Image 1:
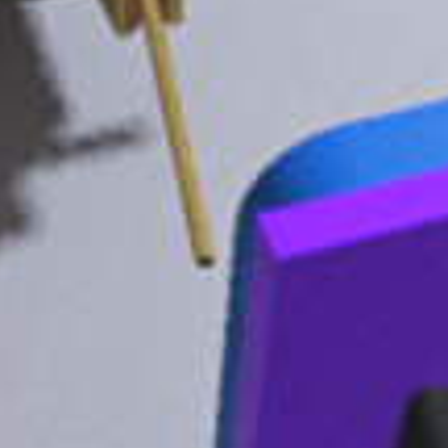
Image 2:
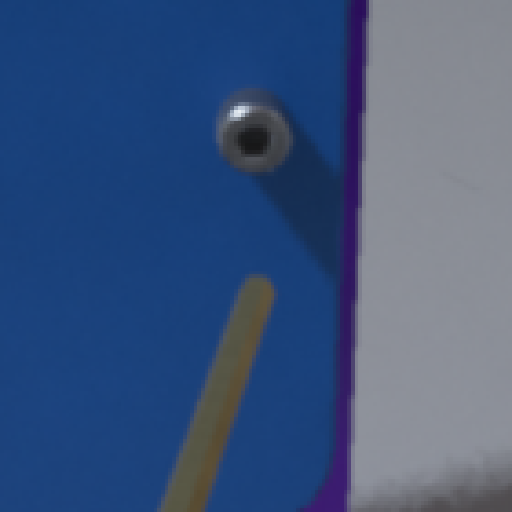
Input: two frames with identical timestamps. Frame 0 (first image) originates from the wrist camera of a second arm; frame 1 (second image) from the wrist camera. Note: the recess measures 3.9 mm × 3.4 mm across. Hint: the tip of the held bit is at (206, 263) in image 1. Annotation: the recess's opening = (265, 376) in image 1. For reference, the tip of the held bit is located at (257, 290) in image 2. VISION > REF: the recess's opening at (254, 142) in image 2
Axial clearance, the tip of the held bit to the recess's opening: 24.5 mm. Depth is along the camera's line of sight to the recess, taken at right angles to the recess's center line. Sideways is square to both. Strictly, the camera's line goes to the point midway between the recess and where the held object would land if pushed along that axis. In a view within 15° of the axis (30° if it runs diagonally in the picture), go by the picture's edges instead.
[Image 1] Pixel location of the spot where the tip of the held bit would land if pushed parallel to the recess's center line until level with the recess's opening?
(264, 390)
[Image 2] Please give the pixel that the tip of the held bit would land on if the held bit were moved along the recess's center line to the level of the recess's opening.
(253, 175)
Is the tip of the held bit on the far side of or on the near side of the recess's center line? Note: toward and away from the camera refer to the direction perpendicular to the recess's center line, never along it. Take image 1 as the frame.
Far side
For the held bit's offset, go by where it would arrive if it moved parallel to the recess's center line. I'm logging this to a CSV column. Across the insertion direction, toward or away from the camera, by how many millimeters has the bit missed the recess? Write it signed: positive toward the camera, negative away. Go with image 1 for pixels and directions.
-3
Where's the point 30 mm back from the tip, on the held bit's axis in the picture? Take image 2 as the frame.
(206, 438)
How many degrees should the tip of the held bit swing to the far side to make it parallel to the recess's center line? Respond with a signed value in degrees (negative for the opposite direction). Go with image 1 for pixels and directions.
-2
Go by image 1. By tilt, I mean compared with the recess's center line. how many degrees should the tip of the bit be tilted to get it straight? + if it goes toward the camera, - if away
+2°
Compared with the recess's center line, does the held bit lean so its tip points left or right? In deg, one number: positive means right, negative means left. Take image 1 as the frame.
-10
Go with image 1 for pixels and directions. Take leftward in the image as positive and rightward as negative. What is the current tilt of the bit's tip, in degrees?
10°
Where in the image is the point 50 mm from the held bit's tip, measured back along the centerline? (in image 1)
(151, 15)
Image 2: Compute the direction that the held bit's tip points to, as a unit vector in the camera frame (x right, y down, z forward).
[0.13, -0.55, 0.82]
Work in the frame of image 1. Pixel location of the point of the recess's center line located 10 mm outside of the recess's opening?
(240, 322)
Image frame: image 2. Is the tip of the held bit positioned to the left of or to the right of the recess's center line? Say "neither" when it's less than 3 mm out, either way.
neither
